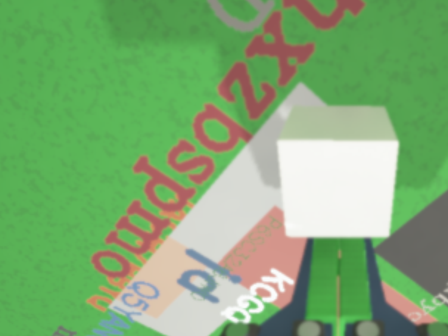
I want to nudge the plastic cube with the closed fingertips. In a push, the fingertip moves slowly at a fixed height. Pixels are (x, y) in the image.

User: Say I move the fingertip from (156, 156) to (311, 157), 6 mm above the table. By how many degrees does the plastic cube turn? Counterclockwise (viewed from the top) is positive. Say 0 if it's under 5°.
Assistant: 0
